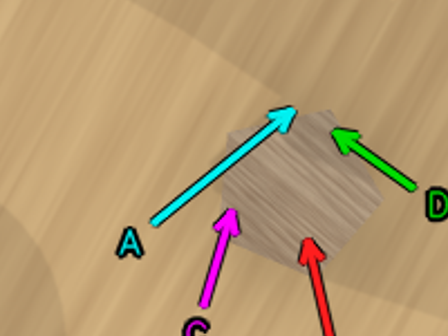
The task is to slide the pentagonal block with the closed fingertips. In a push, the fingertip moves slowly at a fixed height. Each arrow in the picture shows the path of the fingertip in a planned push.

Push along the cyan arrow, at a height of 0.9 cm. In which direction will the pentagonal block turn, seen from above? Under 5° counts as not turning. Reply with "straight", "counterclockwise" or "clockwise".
clockwise
